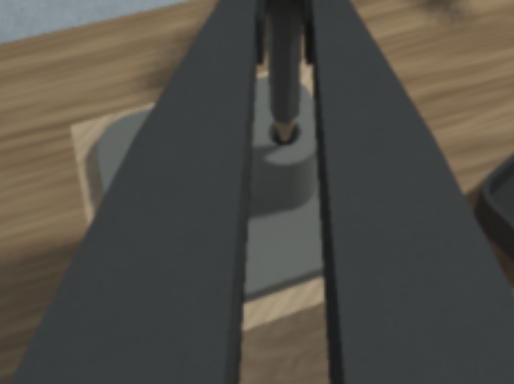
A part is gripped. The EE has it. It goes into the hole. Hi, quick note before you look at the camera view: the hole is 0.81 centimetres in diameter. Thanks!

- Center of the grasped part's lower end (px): [284, 144]
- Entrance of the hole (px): [283, 131]
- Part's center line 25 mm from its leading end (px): [284, 95]
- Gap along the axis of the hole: 0.2 mm
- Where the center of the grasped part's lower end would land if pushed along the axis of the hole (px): [284, 145]

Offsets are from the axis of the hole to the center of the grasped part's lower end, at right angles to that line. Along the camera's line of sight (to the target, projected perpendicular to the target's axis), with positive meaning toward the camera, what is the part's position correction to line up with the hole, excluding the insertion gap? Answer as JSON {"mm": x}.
{"mm": -4.2}

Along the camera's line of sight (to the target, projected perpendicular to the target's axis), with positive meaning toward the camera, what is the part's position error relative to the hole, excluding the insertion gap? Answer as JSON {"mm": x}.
{"mm": 4.2}

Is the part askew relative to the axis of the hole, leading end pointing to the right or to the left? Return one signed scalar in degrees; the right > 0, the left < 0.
0

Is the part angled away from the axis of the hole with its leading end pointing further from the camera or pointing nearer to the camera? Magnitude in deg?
4° further
